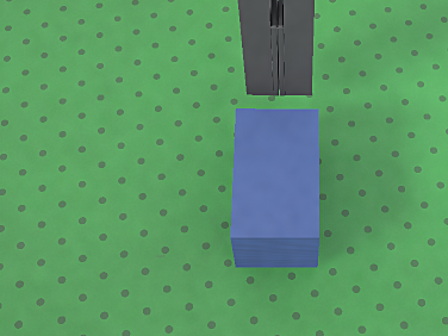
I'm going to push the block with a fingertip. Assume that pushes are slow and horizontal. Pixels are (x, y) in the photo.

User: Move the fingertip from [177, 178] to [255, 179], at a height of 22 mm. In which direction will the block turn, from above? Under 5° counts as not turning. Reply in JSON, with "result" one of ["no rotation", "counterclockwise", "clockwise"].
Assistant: {"result": "no rotation"}
